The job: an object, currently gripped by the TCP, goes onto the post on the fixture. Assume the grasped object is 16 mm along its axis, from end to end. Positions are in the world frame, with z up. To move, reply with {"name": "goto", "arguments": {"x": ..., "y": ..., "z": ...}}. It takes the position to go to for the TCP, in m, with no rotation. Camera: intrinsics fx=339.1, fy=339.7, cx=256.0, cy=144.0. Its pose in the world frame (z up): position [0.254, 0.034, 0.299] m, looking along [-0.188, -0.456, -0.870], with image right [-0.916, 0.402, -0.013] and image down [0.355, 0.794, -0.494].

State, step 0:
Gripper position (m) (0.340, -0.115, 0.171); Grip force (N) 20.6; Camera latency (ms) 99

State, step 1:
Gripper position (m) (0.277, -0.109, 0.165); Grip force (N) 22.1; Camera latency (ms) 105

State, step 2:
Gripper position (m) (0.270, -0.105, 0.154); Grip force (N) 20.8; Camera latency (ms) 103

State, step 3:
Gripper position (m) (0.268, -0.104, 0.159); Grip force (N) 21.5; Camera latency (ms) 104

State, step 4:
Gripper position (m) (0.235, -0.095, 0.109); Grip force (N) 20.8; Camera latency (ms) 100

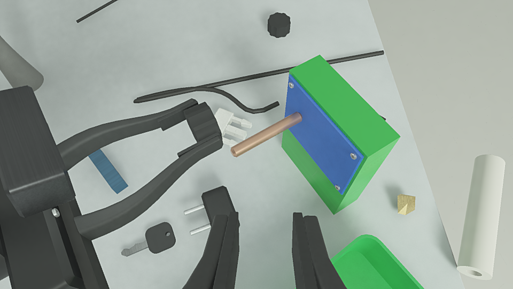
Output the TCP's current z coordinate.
0.109 m
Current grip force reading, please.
20.8 N
